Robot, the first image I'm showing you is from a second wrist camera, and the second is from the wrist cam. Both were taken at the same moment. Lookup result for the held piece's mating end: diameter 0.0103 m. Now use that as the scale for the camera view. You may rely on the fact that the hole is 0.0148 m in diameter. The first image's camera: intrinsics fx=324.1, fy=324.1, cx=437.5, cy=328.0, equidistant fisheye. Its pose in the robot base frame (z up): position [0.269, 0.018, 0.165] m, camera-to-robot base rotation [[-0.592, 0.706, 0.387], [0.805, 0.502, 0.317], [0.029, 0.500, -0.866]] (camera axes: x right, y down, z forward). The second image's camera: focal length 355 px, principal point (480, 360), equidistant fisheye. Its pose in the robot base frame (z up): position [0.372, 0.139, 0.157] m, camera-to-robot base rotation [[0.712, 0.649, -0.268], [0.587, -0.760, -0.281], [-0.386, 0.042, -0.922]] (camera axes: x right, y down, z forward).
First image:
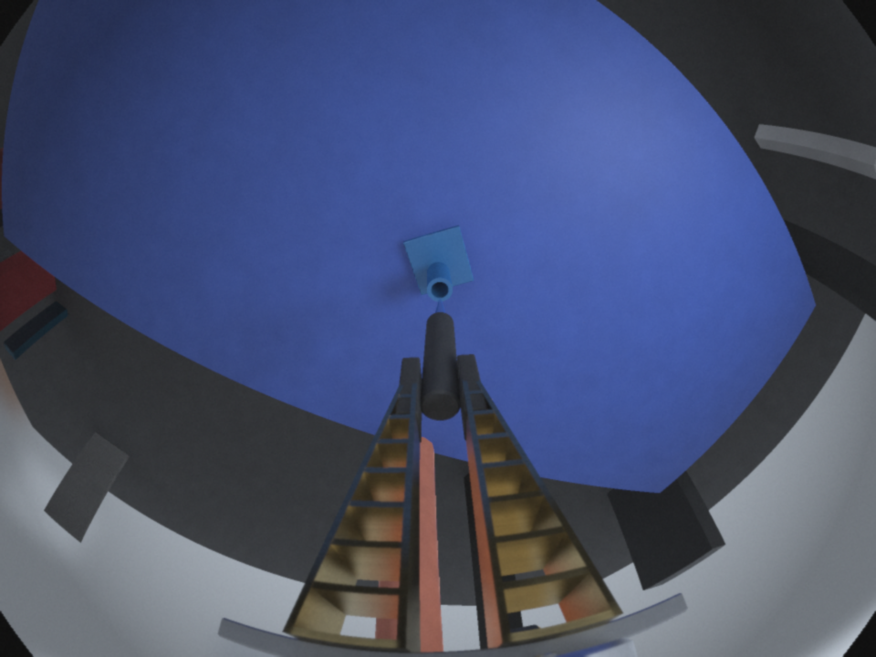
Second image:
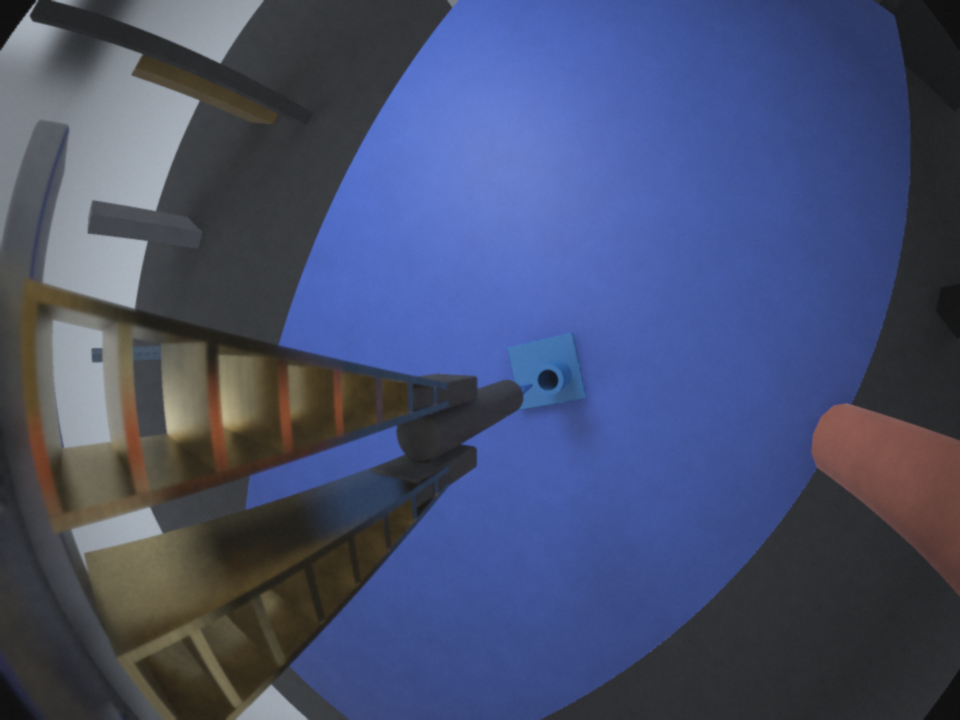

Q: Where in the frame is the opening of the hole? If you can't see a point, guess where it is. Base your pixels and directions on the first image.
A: (439, 290)
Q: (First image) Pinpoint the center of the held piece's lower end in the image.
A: (440, 300)
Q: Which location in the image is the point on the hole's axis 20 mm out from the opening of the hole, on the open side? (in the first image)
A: (440, 300)
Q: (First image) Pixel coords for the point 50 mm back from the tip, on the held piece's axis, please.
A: (440, 331)
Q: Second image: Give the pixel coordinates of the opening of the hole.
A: (547, 380)
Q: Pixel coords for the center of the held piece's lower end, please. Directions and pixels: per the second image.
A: (531, 385)
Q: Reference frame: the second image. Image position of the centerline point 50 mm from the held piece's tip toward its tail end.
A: (500, 399)
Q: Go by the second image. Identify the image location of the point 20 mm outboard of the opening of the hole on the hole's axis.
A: (541, 383)
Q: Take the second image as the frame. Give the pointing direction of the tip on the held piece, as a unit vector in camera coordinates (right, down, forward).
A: [0.43, -0.07, 0.90]
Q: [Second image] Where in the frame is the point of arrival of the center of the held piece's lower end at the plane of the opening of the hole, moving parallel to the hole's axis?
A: (541, 380)
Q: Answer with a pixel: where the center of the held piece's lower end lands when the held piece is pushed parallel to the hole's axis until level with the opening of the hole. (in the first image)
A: (438, 285)
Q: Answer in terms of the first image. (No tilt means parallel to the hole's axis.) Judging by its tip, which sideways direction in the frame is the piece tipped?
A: Right
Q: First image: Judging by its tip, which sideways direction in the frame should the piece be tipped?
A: Left
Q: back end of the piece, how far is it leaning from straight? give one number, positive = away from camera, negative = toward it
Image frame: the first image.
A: -3°
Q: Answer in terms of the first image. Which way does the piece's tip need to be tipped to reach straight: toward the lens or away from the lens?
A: Toward the lens, by 3°.
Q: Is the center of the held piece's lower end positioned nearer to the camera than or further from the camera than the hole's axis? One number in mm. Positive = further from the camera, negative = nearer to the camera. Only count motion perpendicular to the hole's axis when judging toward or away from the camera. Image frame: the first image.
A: -4
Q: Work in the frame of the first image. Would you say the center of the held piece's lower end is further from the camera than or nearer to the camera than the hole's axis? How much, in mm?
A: Nearer, 4 mm
